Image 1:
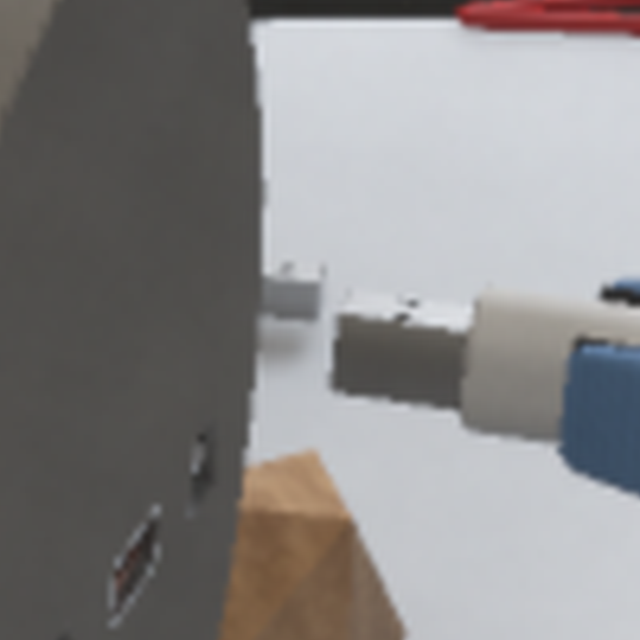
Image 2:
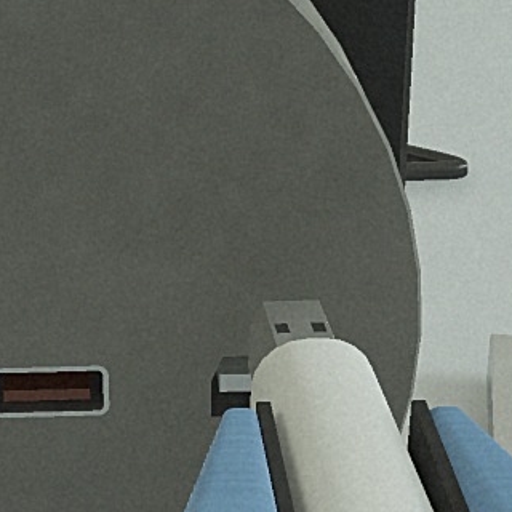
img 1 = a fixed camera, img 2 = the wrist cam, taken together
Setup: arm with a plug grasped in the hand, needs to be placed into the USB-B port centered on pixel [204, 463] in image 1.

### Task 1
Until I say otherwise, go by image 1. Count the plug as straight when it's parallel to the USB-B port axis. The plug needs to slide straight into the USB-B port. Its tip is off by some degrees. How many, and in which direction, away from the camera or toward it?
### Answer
2 degrees, toward the camera.
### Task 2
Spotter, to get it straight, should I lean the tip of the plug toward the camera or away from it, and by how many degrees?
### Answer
Away from the camera, 2°
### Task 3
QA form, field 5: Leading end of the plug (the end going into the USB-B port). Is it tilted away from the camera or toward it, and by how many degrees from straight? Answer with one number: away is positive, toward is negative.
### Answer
-2°
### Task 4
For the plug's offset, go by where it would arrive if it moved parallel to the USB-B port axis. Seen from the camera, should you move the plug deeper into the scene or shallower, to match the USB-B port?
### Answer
Deeper
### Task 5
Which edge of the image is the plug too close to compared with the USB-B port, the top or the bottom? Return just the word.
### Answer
top
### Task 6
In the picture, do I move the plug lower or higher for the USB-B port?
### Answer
Move it lower in the picture.
